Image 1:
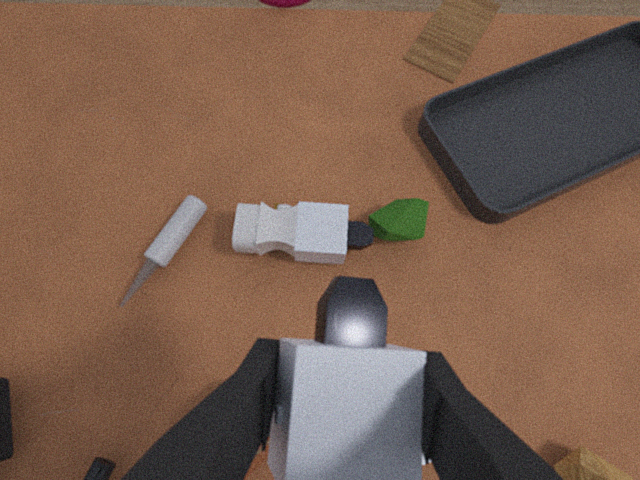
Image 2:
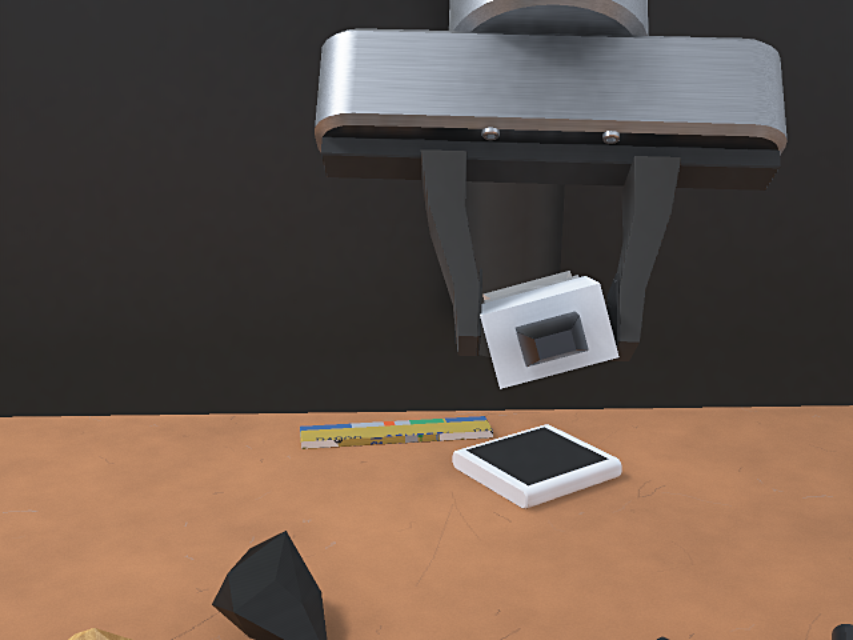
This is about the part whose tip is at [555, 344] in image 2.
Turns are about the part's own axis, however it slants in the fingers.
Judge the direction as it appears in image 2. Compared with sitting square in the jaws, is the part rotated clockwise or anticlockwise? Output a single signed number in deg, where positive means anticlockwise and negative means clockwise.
17
